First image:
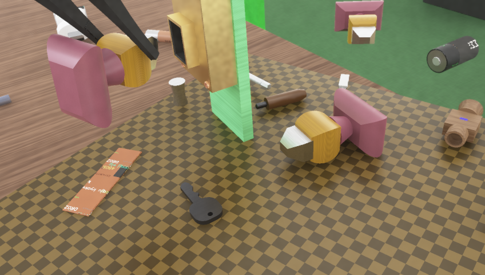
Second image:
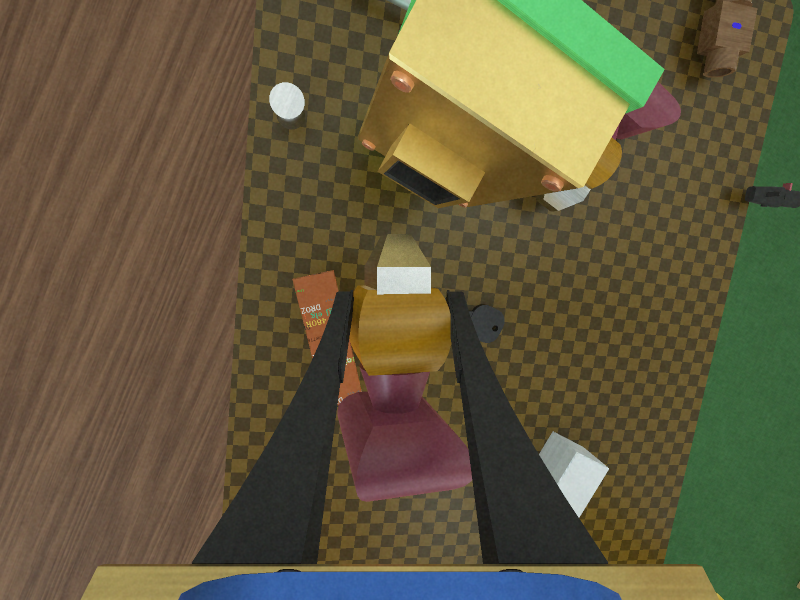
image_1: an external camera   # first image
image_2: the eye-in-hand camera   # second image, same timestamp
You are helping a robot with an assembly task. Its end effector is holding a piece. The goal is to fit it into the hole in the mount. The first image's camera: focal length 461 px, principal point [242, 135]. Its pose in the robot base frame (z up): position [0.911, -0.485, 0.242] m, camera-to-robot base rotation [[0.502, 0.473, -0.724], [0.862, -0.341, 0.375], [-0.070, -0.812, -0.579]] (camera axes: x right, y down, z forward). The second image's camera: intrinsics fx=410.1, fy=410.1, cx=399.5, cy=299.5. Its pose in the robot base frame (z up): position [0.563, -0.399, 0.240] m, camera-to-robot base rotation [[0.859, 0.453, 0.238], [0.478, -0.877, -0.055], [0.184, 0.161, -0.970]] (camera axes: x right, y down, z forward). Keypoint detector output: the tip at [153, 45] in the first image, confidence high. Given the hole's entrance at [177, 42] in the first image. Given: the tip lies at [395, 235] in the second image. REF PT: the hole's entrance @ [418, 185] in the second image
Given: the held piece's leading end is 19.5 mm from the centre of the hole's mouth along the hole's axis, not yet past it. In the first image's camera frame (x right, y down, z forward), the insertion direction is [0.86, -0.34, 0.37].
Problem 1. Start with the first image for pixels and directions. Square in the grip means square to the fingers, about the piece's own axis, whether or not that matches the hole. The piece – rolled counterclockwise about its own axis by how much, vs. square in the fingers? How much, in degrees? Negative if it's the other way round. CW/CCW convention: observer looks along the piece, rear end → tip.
-14
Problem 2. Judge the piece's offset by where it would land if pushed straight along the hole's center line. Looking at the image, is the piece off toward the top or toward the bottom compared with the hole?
It's off toward the top of the image.
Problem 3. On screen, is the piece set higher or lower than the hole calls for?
higher
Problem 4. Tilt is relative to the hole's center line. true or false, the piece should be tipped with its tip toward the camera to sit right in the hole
true
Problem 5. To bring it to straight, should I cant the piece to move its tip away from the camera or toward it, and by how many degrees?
Tip toward the camera, 28°
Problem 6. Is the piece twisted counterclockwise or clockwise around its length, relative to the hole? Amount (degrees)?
clockwise, 2°
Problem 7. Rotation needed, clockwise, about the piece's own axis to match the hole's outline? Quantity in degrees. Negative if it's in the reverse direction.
-2
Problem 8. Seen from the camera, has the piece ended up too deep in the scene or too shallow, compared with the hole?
Too shallow
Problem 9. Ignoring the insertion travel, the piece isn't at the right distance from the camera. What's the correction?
Move it farther from the camera.
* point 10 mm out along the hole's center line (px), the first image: [165, 45]
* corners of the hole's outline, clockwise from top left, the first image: [169, 20], [180, 28], [185, 63], [174, 54]
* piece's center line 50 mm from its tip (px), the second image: [395, 375]
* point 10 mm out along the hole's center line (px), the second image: [405, 210]
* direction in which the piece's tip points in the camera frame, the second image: [0.00, -1.00, -0.10]
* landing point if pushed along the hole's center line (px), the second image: [422, 185]
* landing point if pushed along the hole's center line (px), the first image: [176, 38]
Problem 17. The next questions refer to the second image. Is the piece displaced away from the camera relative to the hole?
No
